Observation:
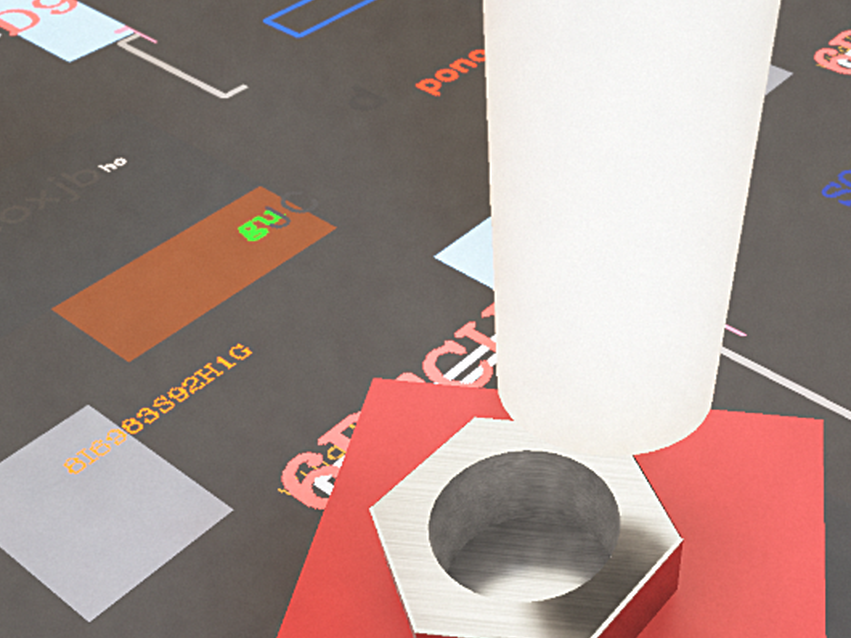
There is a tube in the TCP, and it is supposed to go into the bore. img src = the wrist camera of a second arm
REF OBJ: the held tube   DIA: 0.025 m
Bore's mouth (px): [524, 521]
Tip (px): [605, 384]
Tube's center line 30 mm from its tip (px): [623, 122]
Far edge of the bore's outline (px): [523, 450]
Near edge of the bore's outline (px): [526, 601]
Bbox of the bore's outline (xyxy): [428, 450, 620, 601]
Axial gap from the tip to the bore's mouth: 20.8 mm
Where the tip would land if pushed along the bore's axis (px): [605, 497]
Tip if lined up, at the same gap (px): [512, 409]
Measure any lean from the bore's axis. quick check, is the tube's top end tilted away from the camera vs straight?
yes
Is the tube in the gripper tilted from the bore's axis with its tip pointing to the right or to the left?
Left
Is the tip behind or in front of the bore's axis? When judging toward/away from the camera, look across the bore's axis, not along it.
Behind
